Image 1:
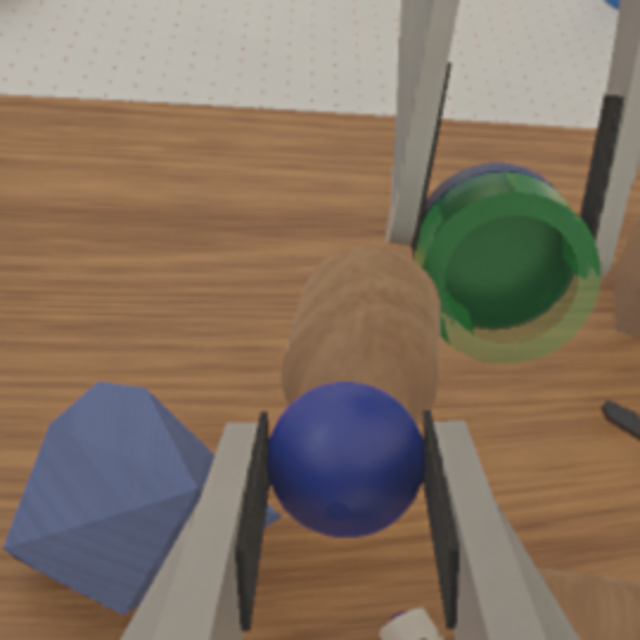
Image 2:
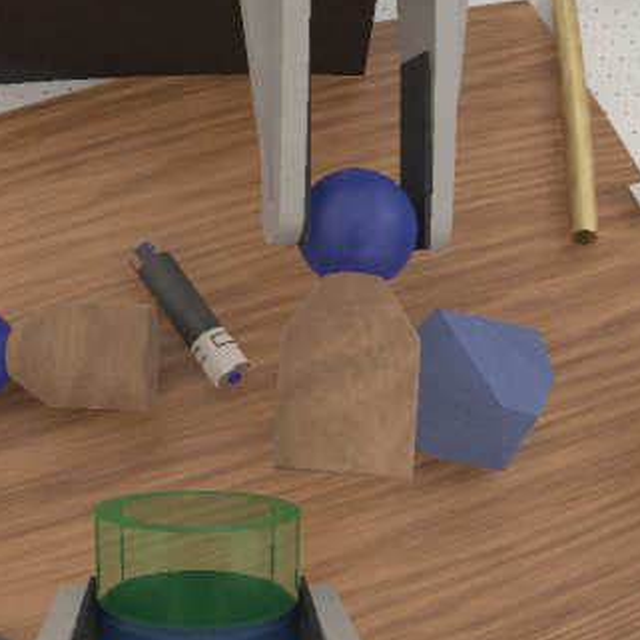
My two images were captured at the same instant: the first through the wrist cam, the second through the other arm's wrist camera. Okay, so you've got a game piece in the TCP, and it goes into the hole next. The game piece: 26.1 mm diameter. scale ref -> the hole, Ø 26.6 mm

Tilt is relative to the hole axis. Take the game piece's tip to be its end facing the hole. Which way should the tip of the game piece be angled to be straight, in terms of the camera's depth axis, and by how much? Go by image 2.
Away from the camera, 8.9°

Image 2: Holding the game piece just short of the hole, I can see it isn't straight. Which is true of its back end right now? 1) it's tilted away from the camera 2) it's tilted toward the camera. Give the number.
1

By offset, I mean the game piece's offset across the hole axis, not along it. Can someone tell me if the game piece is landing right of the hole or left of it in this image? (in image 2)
It's landing right of it.

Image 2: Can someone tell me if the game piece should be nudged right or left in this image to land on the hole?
It should be nudged left.

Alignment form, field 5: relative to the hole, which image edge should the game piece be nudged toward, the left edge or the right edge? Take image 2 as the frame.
Left edge

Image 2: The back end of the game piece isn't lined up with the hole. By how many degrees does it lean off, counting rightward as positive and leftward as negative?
+3.7°

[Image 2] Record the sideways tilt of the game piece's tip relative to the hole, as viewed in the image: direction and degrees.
Left, 3.7°

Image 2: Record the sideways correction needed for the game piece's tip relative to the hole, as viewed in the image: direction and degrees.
Right, 3.7°

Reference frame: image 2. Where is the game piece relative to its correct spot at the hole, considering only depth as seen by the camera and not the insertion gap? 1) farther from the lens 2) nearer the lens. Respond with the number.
1

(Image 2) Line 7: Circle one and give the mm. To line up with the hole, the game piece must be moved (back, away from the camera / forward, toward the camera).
Forward, toward the camera, 10.6 mm

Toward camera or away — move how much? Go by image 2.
10.6 mm toward the camera.
